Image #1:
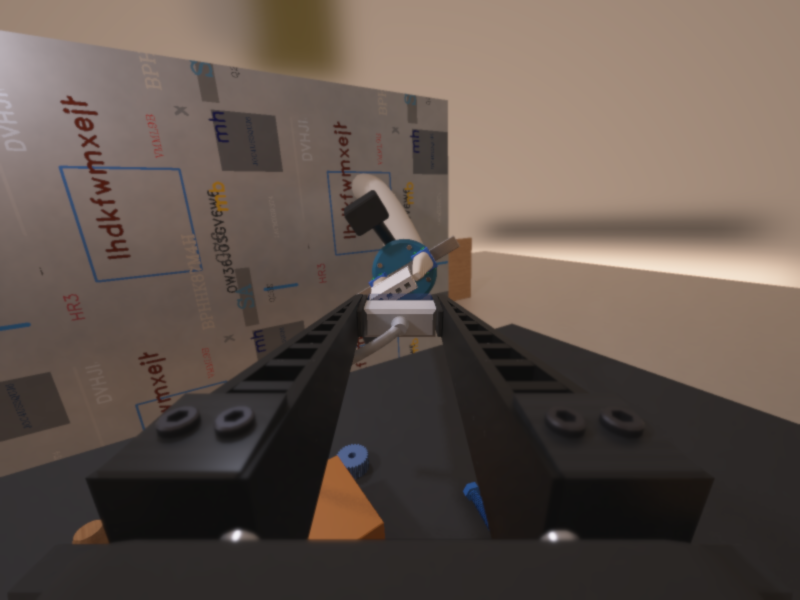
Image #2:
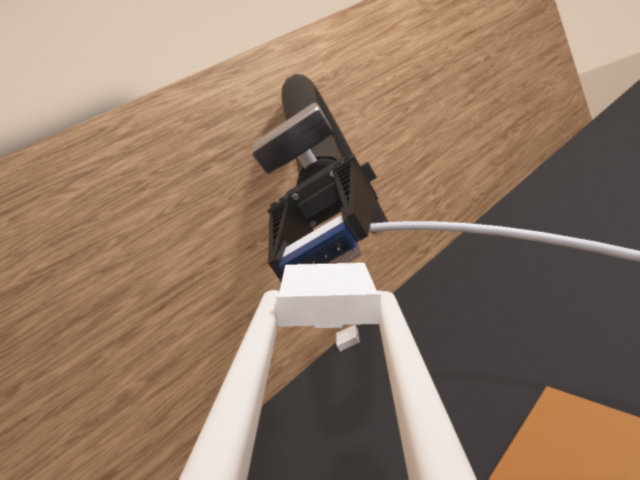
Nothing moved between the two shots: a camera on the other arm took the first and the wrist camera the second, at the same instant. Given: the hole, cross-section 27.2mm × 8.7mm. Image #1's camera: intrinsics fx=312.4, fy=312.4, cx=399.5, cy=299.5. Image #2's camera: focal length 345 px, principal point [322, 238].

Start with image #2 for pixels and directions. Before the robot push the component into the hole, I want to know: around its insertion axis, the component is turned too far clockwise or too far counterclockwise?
Too far clockwise

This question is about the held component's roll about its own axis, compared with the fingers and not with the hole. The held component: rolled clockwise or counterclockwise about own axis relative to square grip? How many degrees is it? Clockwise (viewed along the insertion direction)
1 degree counterclockwise

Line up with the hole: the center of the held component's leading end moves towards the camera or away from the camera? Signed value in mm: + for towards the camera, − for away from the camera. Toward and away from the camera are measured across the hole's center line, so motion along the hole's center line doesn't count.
-2.5

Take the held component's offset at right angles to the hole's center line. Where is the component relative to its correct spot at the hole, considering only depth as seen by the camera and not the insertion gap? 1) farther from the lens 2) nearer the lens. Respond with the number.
2

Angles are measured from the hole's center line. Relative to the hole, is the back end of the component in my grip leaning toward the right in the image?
Yes

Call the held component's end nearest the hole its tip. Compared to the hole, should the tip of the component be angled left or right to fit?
Right.
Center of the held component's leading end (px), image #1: [394, 293]
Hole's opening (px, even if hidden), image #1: [400, 305]
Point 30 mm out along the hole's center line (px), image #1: [400, 290]
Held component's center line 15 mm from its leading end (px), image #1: [393, 287]
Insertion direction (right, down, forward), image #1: [0.00, 0.29, -0.96]
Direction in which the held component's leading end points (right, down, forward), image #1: [0.05, 0.29, -0.96]
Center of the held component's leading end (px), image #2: [325, 275]
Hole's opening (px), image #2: [319, 261]
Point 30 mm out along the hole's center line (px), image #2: [317, 293]
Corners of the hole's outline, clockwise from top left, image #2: [285, 268], [343, 235], [354, 253], [297, 285]
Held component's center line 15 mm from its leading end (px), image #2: [327, 293]
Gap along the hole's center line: 20.4 mm
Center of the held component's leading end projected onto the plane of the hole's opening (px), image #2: [325, 255]
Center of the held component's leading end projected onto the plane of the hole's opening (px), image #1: [393, 304]

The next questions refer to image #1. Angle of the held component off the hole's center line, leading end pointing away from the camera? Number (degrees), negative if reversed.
0
